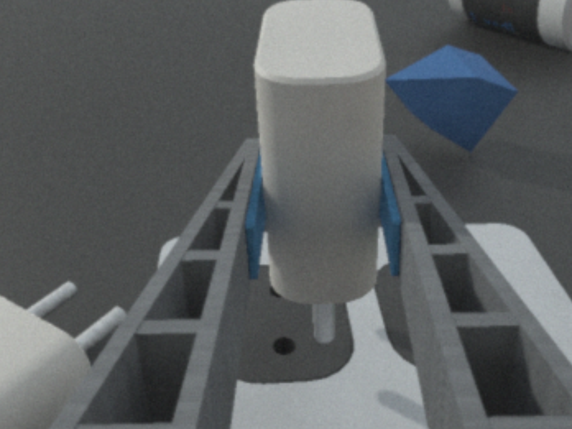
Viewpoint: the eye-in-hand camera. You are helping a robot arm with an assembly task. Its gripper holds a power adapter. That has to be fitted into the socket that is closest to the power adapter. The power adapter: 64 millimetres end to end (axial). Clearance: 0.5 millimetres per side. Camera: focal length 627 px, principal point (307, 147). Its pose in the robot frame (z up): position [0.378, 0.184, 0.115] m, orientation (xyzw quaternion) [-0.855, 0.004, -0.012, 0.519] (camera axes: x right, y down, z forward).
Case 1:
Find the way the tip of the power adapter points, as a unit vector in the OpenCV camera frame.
[0.03, 0.86, 0.51]
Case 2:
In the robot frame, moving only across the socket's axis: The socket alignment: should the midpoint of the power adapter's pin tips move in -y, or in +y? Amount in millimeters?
6.2 mm +y
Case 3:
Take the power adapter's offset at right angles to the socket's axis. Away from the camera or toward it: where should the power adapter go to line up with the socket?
Away from it
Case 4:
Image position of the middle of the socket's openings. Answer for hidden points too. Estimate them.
(281, 316)
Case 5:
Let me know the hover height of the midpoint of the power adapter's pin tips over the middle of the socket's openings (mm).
9.3
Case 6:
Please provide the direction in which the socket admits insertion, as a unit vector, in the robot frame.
[0.00, 0.00, -1.00]
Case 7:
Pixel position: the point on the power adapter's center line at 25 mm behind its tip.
(322, 214)
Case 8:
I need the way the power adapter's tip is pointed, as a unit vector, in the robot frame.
[0.04, 0.05, -1.00]
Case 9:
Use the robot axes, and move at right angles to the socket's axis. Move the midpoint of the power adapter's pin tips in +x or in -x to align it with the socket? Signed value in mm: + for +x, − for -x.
-9.5
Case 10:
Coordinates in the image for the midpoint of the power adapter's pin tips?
(323, 304)
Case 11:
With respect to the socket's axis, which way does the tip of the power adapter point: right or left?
right
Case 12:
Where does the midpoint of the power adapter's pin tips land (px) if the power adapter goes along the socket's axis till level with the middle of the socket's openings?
(322, 335)
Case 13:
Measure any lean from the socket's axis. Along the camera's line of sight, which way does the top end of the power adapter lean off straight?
Toward the camera
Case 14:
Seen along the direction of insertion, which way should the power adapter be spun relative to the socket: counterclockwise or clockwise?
It should be spun counterclockwise.
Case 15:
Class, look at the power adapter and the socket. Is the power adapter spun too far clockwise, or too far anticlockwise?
clockwise
